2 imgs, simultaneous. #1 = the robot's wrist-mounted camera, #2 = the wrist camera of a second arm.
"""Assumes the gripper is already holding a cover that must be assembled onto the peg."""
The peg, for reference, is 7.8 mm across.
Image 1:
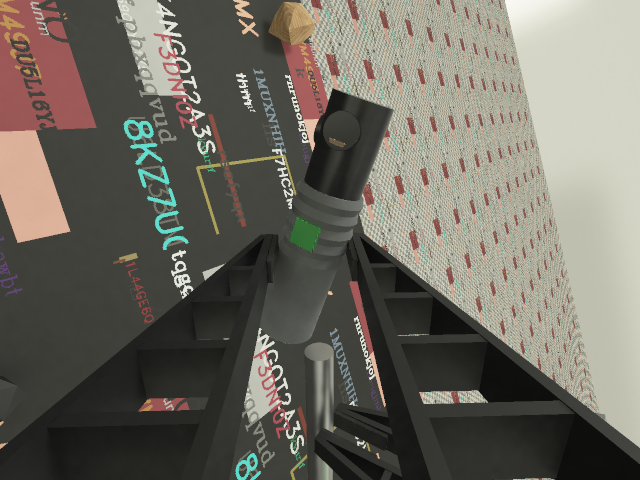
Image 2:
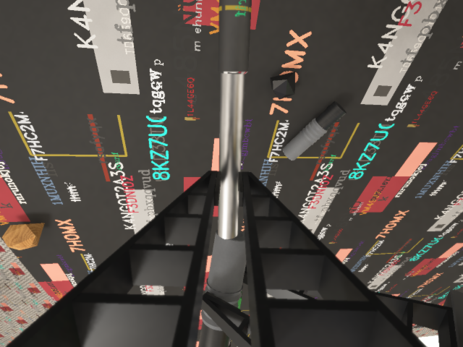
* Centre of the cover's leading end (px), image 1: [285, 325]
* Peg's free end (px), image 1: [319, 351]
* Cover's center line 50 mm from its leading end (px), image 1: [347, 144]
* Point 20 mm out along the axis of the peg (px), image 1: [318, 284]
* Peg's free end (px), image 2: [227, 233]
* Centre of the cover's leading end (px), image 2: [233, 233]
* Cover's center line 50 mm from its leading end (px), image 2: [214, 340]
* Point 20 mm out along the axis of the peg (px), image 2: [226, 272]
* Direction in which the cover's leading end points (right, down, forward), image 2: [0.17, -0.98, -0.10]
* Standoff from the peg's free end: 6.7 mm
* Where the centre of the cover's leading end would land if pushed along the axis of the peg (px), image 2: [233, 220]
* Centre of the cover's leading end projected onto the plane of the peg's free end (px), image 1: [286, 346]
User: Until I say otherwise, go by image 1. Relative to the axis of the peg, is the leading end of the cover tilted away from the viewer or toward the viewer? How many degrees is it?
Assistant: Away, 3°
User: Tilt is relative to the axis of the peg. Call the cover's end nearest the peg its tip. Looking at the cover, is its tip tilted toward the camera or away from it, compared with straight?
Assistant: away
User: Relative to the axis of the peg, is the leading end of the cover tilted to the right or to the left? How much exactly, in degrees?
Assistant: Left, 18°
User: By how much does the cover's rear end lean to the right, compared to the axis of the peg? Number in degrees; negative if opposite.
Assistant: 18
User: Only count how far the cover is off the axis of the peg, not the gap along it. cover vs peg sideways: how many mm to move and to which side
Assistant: 8.8 mm, right
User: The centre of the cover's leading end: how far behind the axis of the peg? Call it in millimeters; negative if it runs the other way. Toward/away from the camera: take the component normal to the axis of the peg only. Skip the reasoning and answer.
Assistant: 3.0
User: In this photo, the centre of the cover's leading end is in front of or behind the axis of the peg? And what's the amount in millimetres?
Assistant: Behind, 3.0 mm
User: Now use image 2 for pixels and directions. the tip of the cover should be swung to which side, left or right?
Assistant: left
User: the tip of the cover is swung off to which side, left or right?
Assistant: right
